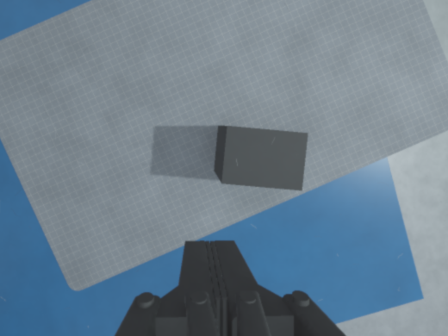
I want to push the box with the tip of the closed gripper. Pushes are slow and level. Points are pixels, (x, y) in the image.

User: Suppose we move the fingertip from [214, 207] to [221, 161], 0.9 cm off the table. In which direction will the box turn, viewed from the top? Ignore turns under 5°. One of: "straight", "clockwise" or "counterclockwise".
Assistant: clockwise
